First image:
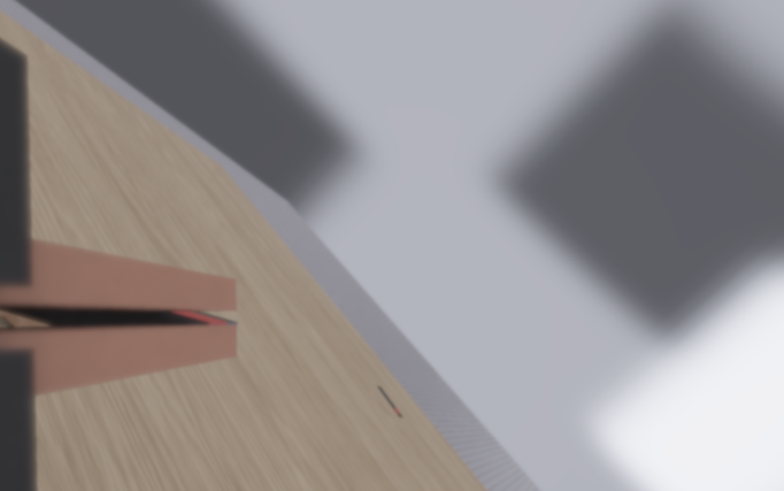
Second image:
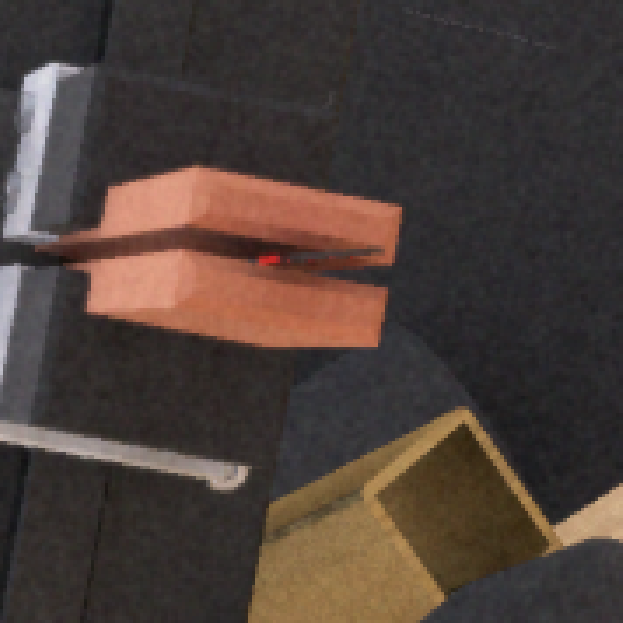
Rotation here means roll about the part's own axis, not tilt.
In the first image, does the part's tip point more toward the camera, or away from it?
away
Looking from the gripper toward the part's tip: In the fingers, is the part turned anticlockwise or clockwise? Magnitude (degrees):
clockwise, 15°
